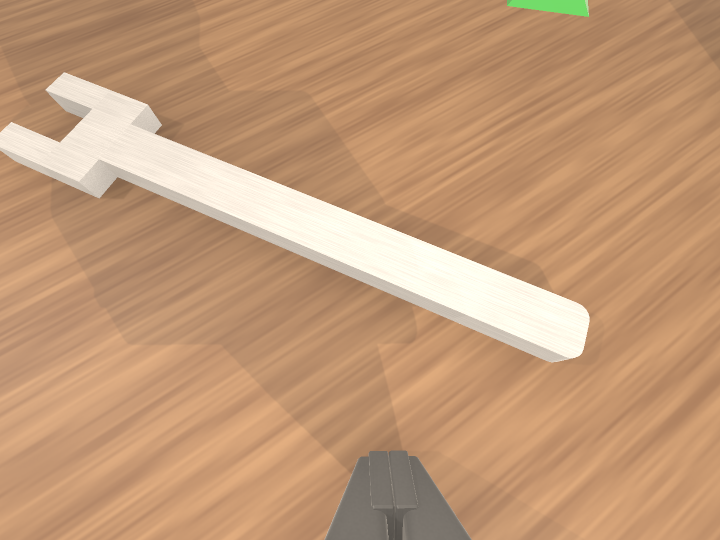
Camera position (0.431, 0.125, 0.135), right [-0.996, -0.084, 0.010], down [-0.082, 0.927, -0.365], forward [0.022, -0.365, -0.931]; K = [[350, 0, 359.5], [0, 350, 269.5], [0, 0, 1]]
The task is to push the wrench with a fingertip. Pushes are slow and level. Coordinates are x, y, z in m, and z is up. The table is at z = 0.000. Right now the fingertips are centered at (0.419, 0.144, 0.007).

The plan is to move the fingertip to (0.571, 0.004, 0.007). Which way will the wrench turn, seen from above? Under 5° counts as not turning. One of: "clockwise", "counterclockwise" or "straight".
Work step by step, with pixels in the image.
The push goes from (387, 474) to (84, 108).
In the image, it goes mostly up.
The center of mass is at (251, 203).
The push's line passes left of the center of mass.
Pushing up, left of the center of mass, turns it clockwise.
Answer: clockwise
